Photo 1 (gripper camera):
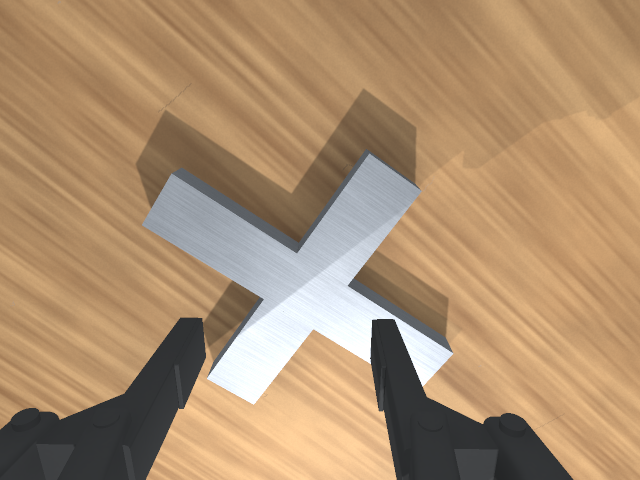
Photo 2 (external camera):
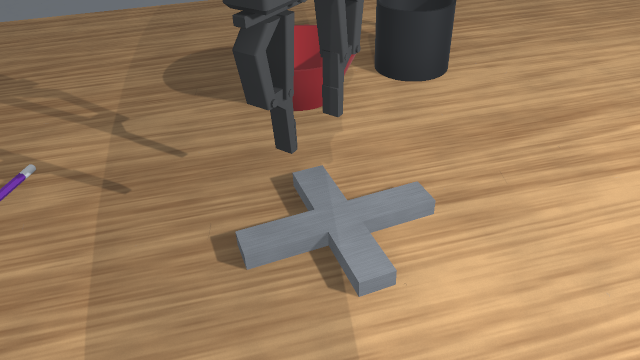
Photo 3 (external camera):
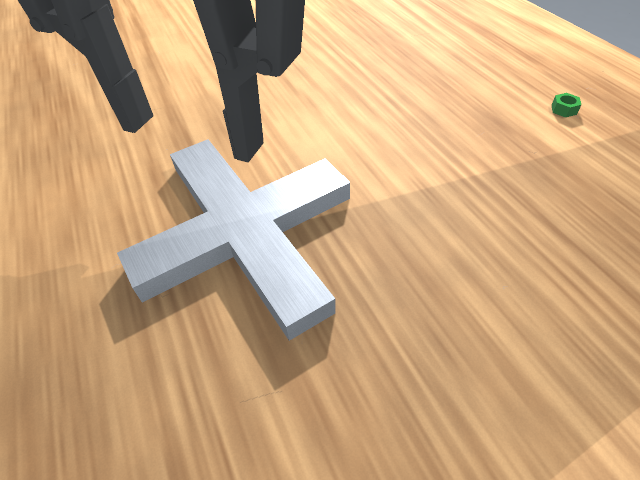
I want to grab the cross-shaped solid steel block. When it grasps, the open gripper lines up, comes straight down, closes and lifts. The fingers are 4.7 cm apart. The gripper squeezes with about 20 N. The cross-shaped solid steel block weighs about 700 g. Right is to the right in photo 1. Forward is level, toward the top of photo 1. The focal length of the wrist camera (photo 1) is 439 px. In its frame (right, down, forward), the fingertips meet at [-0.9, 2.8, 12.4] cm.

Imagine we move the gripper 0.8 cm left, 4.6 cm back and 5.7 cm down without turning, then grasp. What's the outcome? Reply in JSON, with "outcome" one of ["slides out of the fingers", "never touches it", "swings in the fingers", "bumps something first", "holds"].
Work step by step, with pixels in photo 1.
Open fingertips: [228, 356] and [334, 357]
Their height above the table: 2.3 cm
Way in: clear.
Between the pads: nothing. They close 1.0 cm short of it.
Answer: {"outcome": "never touches it"}

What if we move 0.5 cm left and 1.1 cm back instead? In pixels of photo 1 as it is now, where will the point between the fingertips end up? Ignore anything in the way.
[272, 370]

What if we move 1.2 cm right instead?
[329, 338]

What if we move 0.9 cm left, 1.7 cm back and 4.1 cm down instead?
[274, 318]

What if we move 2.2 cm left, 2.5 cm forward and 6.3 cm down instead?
[243, 197]

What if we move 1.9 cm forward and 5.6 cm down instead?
[298, 217]

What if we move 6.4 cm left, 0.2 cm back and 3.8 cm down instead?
[120, 285]

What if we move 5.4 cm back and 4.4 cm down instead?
[299, 392]
